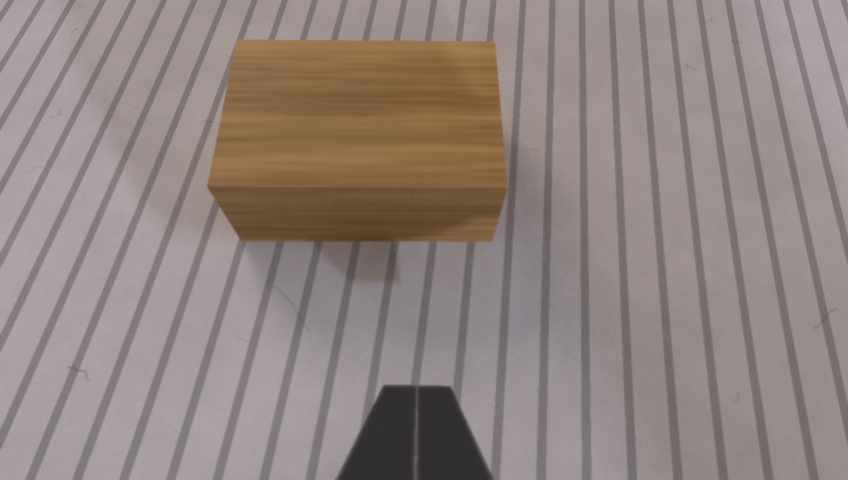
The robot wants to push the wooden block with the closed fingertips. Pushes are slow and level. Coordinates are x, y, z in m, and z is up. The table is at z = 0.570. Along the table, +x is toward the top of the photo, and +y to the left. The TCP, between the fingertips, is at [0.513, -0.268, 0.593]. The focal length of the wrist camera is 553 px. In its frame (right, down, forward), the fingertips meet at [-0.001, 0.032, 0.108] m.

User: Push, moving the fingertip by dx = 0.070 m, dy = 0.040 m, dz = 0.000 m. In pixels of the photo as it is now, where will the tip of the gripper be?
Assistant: [258, 114]

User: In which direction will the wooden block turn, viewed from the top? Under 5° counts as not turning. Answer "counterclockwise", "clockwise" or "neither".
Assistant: clockwise
